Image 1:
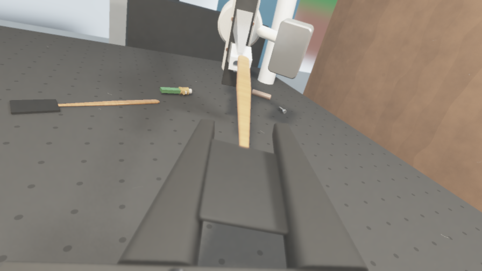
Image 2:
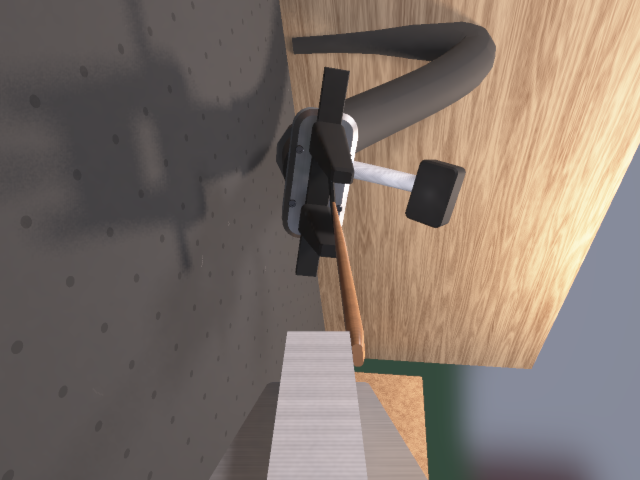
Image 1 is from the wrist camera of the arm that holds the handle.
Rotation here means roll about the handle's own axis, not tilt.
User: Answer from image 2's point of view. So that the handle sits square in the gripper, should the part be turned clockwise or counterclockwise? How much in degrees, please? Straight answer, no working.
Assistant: clockwise, 13.8°

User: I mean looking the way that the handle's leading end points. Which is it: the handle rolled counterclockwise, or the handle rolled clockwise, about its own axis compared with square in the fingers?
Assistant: clockwise

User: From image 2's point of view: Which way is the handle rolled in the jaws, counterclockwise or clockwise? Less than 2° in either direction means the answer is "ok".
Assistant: counterclockwise

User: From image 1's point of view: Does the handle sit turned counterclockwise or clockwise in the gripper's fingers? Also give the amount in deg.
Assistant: clockwise, 13.8°
